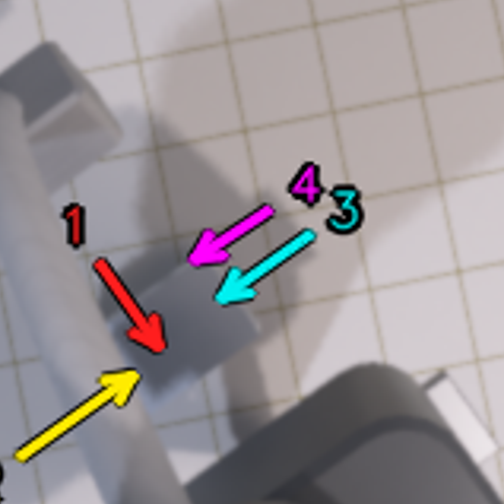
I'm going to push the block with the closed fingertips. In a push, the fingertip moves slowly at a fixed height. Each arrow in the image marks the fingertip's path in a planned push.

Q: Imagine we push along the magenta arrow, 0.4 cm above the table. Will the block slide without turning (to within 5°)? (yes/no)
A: no

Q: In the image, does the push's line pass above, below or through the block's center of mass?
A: Above it

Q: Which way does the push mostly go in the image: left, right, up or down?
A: left
